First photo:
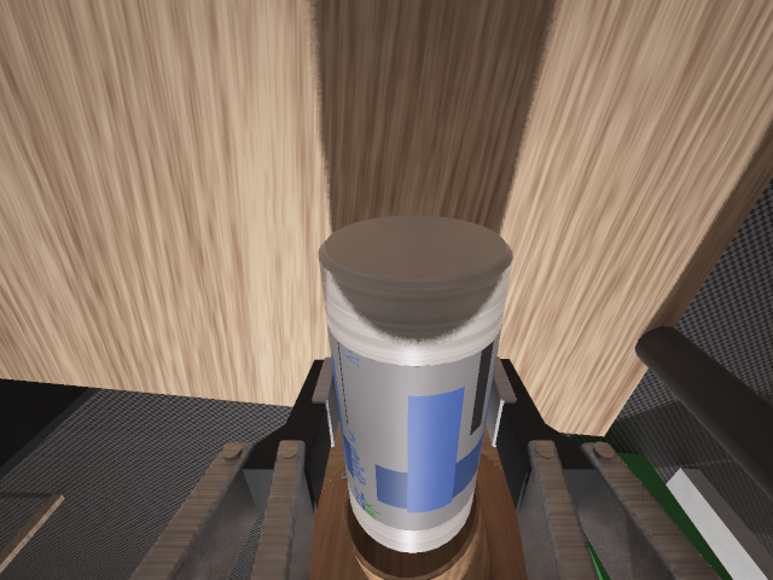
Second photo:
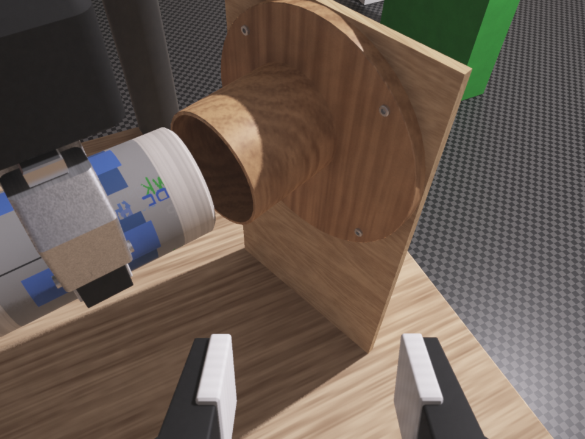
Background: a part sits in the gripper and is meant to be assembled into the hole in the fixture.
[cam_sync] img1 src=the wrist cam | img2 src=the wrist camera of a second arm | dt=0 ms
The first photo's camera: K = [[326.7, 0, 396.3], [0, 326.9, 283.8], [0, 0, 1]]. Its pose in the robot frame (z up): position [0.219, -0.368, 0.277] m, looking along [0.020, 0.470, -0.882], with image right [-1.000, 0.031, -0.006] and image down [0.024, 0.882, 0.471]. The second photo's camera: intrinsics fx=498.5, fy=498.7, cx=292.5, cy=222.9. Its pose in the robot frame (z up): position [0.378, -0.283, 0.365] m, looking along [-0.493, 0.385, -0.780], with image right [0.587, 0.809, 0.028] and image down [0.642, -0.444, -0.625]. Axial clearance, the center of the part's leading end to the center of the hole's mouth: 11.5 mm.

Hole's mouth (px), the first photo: (410, 495)
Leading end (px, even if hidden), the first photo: (410, 482)
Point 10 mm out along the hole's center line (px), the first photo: (405, 483)
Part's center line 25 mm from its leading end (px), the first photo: (411, 445)
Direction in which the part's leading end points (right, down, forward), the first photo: [0.01, 0.89, 0.46]
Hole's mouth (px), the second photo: (211, 171)
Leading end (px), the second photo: (189, 179)
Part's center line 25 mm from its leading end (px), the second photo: (140, 201)
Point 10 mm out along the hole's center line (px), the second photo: (195, 181)
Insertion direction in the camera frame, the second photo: [0.69, -0.55, 0.47]
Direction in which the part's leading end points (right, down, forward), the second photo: [0.82, -0.44, 0.37]
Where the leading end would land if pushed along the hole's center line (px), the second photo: (208, 167)
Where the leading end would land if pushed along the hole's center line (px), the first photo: (415, 497)

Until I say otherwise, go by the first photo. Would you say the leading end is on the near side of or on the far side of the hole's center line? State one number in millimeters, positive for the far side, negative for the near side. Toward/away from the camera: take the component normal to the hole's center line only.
-1

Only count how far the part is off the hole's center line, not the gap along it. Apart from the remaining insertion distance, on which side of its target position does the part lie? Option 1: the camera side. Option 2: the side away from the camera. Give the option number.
1

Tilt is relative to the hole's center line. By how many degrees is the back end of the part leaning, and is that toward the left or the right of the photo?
11°, toward the right.

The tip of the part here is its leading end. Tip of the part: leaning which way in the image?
Left

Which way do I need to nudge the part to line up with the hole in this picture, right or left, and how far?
Left, 2 mm

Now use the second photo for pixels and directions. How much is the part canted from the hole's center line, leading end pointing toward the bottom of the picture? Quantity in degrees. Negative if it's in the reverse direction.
8

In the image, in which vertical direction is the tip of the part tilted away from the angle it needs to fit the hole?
Down
